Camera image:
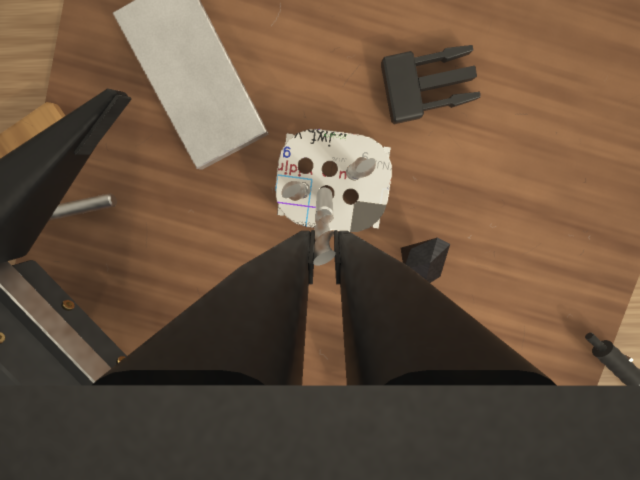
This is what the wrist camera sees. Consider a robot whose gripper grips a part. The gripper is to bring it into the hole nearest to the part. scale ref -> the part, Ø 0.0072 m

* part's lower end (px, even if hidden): [324, 194]
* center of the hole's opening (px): [326, 193]
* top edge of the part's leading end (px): [324, 188]
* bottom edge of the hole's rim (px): [326, 201]
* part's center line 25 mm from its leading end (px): [324, 209]
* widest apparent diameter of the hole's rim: 17 px
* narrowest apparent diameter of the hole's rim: 16 px
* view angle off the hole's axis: 1°
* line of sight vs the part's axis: 14°
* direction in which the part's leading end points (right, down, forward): [0.00, -0.34, 0.94]
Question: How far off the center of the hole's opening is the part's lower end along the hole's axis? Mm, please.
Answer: Can't tell exactly from nearly end-on: probably 0 to 6 mm. A side view would help.
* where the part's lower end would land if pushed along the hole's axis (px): [324, 194]
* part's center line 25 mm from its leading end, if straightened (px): [324, 195]
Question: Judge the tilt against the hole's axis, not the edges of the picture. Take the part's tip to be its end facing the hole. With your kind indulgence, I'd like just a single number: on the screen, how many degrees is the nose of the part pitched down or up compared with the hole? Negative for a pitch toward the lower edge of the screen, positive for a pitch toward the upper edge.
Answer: +13°
